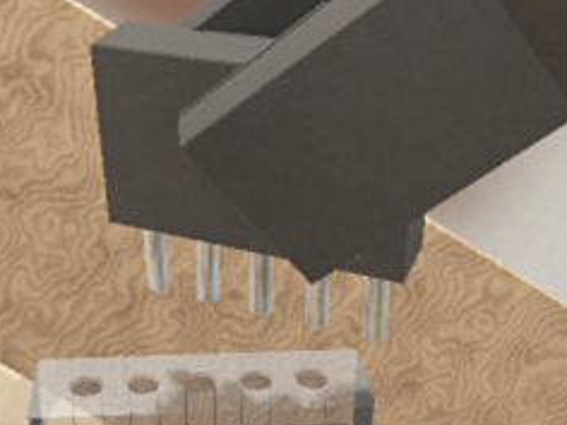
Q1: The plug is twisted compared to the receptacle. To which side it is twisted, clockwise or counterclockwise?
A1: Clockwise
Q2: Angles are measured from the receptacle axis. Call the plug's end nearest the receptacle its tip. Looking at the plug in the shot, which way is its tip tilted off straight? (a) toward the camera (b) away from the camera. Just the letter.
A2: b
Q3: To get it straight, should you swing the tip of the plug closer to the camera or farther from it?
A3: closer
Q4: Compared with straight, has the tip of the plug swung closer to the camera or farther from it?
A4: farther
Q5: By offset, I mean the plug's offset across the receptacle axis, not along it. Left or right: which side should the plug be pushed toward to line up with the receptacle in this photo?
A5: left
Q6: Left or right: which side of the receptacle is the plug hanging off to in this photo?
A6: right
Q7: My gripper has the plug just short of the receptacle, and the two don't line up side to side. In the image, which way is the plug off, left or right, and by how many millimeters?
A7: Right, 8.6 mm
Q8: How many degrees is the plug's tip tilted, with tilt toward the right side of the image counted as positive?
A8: 2°
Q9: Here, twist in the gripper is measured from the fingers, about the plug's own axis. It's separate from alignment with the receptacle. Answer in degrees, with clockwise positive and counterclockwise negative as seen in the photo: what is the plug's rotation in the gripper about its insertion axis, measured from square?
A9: +28°
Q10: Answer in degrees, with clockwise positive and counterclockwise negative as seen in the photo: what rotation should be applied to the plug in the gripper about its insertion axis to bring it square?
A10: -28°
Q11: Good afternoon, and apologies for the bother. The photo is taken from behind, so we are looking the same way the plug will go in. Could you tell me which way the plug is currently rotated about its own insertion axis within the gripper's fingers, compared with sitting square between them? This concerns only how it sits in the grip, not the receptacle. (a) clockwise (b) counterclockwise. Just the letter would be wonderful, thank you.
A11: a
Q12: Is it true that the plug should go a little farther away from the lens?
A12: No
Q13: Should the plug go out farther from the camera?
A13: No
